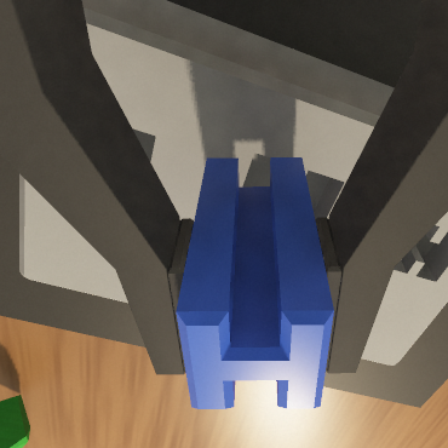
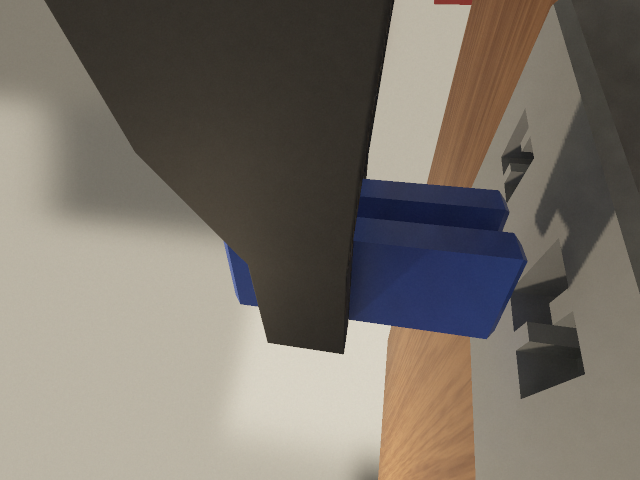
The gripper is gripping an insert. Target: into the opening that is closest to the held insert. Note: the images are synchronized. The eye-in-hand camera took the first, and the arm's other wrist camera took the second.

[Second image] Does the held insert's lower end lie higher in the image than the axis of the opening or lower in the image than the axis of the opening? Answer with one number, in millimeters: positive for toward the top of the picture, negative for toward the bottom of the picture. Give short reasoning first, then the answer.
Tip at (500, 264), opening at (538, 323)
Gap along the axis ≈ 6.3 mm
Pushed straight in, it lands at (542, 269)
Its miss has a component of 54.3 px toward the top of the picture
Scale that way ≈ 6.44 px/mm
Offset = 54.3 / 6.44 = 8.4 mm
=> 8.4

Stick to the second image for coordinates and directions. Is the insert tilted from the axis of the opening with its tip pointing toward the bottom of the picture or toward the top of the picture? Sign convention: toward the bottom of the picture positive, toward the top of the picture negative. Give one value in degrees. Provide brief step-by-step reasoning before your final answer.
Tip at (500, 264)
20 mm back along its center line: (374, 250)
If it were straight, that would be at (374, 250)
The difference has a component of 0.2 px toward the top of the picture
At about 5.96 px/mm, that's 0.2 / 5.96 = 0.0 mm
Its rear end leans asin(0.0 / 20) = 0° that way
=> 0

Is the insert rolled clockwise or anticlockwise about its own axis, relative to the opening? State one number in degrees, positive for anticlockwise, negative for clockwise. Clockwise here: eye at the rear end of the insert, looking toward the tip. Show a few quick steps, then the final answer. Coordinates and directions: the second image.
Across its tip, its midline runs from (487, 295) to (515, 227)
Matched to the opening, that would run from (485, 283) to (518, 240)
So it's rolled about 19° anticlockwise
=> 19
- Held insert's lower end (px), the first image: (254, 197)
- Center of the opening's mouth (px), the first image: (283, 208)
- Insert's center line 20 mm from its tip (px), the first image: (255, 258)
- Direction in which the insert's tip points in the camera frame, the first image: [0.00, -0.64, 0.77]
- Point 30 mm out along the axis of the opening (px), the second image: (346, 297)
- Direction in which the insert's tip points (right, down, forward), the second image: [0.98, 0.11, -0.15]
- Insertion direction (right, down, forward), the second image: [0.98, 0.11, -0.14]
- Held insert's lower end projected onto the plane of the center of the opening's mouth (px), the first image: (254, 183)
